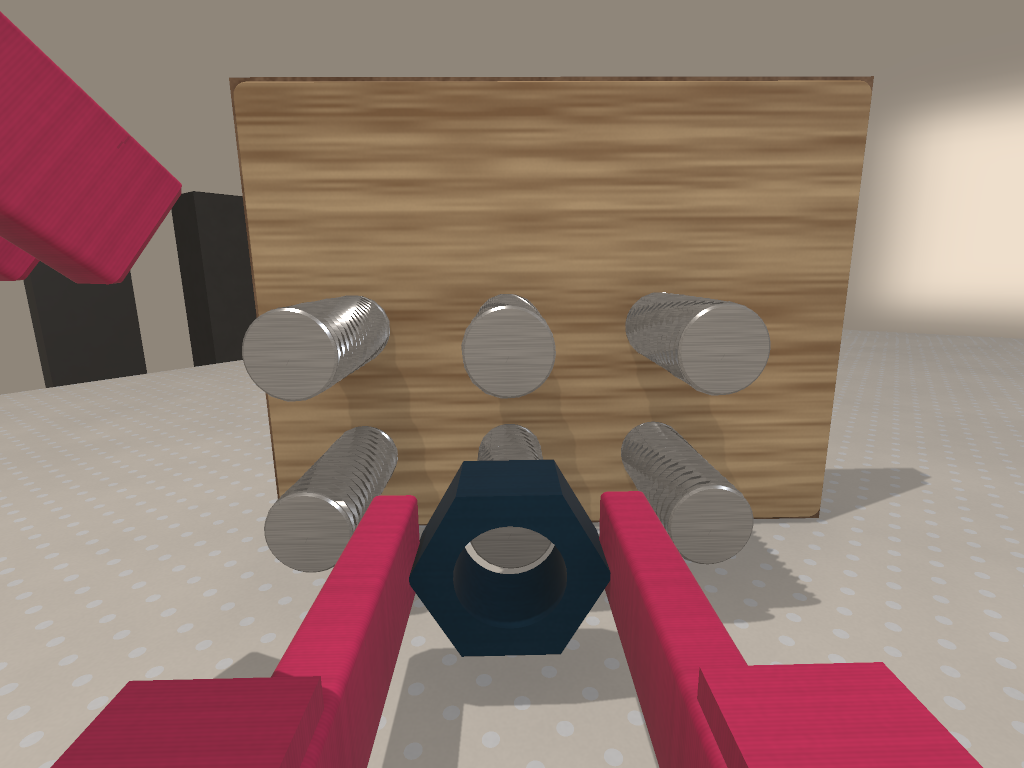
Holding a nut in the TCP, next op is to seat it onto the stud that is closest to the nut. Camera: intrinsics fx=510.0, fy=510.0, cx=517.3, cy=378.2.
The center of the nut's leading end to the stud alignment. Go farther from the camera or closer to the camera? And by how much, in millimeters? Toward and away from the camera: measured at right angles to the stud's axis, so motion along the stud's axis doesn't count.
farther, 1.9 mm
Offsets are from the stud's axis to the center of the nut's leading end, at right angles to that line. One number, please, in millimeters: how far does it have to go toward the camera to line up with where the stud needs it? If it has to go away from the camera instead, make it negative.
-1.9 mm
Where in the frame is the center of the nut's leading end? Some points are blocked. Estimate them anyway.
x=509, y=530
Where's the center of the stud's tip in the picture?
x=511, y=530
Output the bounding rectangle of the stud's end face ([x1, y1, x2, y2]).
[470, 492, 552, 567]
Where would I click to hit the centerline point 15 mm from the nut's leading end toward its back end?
x=510, y=572
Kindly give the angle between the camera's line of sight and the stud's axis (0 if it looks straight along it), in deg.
29°
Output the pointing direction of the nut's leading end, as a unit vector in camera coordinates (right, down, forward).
[-0.02, -0.21, 0.98]
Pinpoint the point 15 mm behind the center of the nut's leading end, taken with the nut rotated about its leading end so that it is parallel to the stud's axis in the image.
x=510, y=571
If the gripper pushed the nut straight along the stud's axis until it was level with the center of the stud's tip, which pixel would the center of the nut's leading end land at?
x=509, y=522
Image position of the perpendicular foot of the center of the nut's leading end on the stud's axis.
x=511, y=539
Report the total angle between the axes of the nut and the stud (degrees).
0°
